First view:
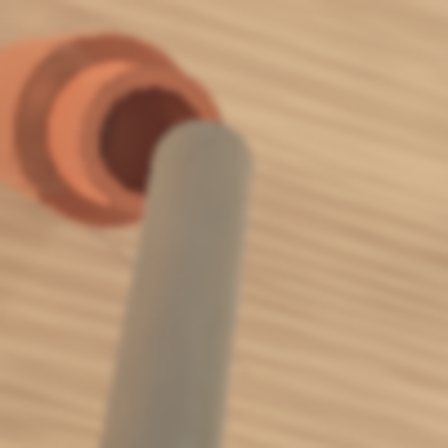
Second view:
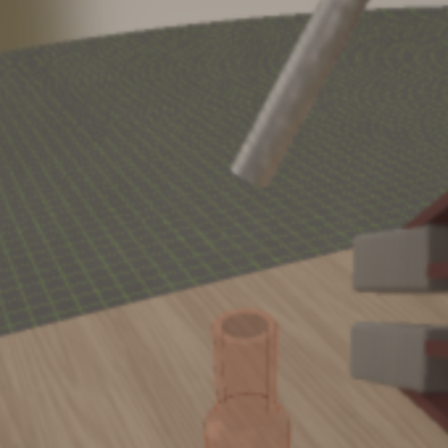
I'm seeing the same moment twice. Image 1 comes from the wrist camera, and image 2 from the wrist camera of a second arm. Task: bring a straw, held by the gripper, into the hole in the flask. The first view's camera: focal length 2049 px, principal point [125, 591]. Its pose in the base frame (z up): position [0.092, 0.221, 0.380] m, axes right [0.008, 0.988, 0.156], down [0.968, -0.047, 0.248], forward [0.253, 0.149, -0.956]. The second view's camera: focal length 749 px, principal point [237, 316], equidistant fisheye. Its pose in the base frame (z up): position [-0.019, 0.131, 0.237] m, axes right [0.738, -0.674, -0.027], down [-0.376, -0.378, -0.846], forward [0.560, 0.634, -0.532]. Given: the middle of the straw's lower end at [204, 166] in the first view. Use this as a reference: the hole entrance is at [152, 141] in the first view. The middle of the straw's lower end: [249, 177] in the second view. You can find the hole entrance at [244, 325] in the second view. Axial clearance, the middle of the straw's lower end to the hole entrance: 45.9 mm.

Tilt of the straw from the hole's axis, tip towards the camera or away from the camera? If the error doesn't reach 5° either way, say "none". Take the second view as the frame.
Towards
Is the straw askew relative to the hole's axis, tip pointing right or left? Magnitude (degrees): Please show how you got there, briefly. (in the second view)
Tip at [249, 177]
30 mm back along its center line: [304, 74]
If it were straight, that would be at [246, 63]
The difference has a component of 58.3 px right
At about 4.09 px/mm, that's 58.3 / 4.09 = 14.3 mm
Its tail end leans asin(14.3 / 30) = 28° that way, so its tip points left
Answer: Left, 28°
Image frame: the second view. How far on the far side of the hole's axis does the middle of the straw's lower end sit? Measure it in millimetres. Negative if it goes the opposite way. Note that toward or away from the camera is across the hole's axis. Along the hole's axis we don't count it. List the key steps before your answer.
Tip at [249, 177], hole at [244, 325]
Gap along the axis ≈ 45.9 mm
Pushed straight in, it lands at [252, 327]
Its miss has a component of 2.3 px towards the camera
Scale that way ≈ 1.9 px/mm
Offset = 2.3 / 1.9 = 1.2 mm
Answer: -1.2
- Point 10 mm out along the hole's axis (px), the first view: [166, 144]
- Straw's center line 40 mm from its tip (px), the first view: [171, 378]
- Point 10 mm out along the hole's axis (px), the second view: [244, 295]
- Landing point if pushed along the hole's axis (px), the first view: [133, 148]
